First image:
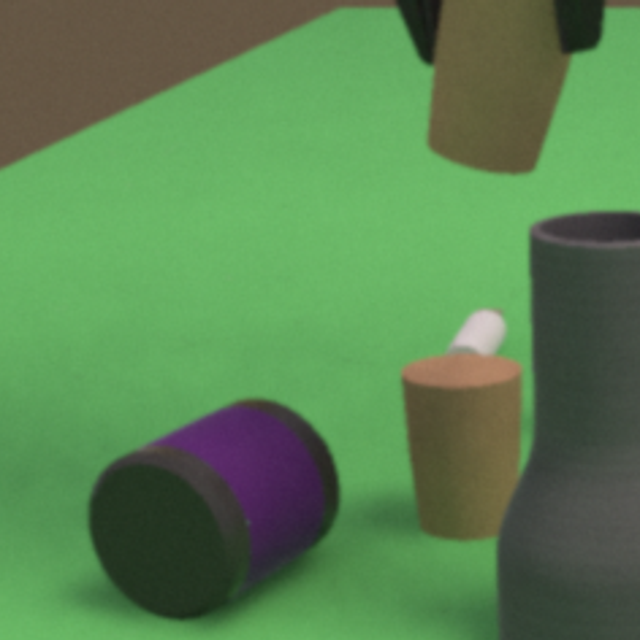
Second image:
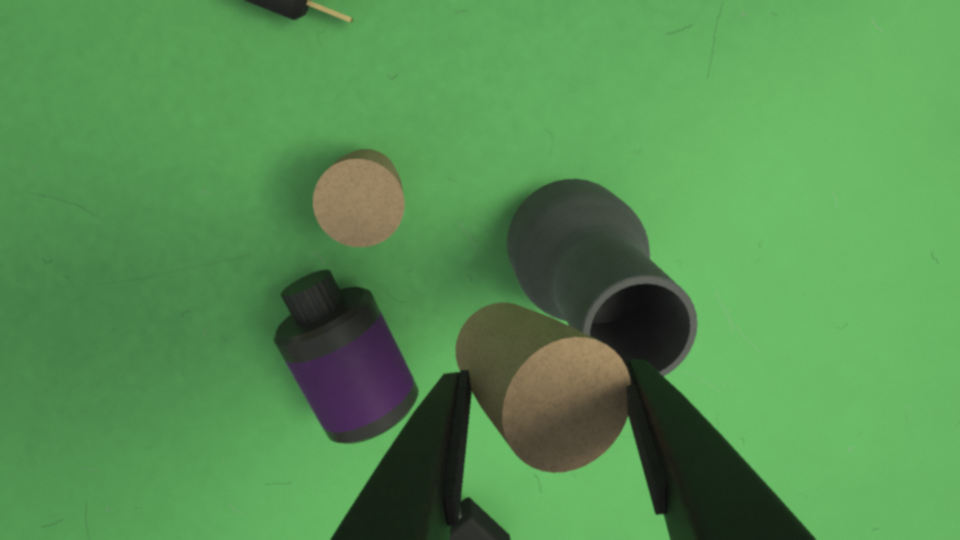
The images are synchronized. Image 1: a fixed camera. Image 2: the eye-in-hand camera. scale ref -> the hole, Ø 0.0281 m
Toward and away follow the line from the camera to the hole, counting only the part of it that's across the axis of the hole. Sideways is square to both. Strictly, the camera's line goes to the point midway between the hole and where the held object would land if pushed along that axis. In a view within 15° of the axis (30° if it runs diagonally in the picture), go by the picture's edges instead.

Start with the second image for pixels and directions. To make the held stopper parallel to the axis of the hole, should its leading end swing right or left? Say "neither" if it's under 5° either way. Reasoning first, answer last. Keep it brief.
Leading end at (499, 346)
30 mm back along its center line: (549, 389)
If it were straight, that would be at (515, 406)
The difference has a component of 37.0 px right
At about 4.66 px/mm, that's 37.0 / 4.66 = 7.9 mm
Its back end leans asin(7.9 / 30) = 15° that way, so its leading end points left
Answer: Right
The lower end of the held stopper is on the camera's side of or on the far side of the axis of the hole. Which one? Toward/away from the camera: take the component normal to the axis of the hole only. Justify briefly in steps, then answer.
The second image: leading end at (499, 346), hole at (640, 332)
The first image: leading end at (481, 154), hole at (610, 226)
Let g be the gap along the axis, d the offset away from the second image's camera, and s the offset to the right in the second image
s ≈ -34.6 mm
In the second image it looks -17.9 mm out along the axis: 0.5 g + 0.85 d + 0.16 s = -17.9
In the first image it looks 15.4 mm out along the axis: 0.98 g - 0.2 d - 0.06 s = 15.4
Solving: g = 9.5 mm, d = -20.1 mm
Answer: Camera's side
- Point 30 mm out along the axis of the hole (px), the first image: (607, 73)
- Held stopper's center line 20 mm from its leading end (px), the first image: (501, 61)
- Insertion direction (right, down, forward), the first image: [0.01, 0.92, 0.38]
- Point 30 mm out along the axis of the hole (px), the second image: (680, 384)
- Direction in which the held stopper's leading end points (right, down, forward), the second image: [-0.33, -0.20, 0.92]
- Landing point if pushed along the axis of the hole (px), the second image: (494, 332)
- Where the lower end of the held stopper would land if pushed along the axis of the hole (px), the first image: (483, 198)
